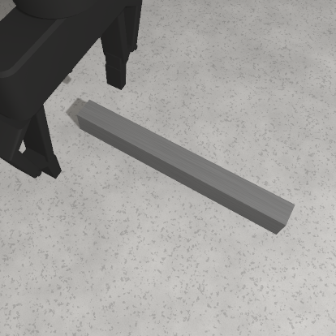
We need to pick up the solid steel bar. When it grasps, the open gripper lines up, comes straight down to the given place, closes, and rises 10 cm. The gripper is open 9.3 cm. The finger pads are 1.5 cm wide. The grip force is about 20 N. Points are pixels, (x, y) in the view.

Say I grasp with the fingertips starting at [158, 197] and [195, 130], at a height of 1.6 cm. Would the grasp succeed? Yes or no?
Yes
